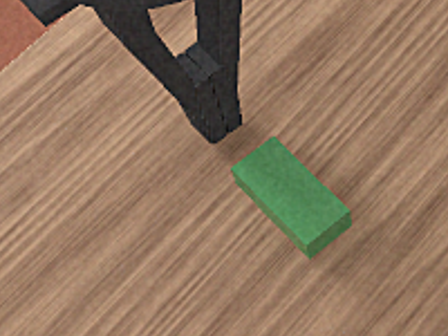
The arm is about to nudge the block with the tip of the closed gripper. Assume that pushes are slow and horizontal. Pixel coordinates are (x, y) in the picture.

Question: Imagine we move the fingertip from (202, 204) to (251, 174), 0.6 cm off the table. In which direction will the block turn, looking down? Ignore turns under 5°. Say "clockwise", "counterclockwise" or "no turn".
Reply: clockwise
